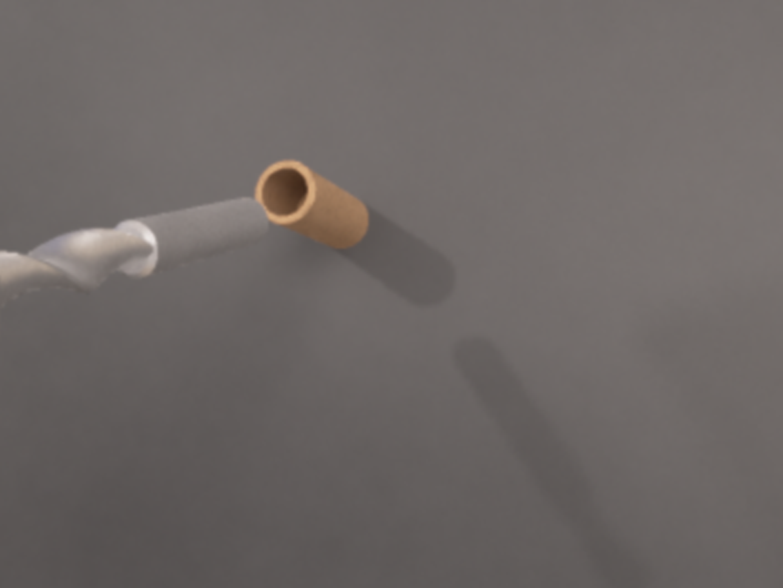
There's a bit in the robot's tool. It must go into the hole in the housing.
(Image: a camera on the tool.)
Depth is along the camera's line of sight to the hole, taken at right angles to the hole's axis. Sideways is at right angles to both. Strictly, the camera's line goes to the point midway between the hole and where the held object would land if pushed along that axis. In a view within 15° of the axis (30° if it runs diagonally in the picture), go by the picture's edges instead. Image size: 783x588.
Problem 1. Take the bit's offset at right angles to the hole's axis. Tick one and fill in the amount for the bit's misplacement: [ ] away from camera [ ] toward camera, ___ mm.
Toward camera, 4.7 mm
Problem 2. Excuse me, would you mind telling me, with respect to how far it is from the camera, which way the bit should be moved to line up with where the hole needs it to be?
Farther from the camera
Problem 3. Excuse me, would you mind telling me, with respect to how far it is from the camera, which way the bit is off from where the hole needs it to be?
Too near the camera
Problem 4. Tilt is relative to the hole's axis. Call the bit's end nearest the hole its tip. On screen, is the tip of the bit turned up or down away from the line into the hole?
up
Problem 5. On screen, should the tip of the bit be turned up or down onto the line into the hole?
down
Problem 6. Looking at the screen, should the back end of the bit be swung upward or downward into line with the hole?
upward
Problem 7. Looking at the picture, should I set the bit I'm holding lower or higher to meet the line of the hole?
higher
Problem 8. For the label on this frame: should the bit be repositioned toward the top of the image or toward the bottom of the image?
Top
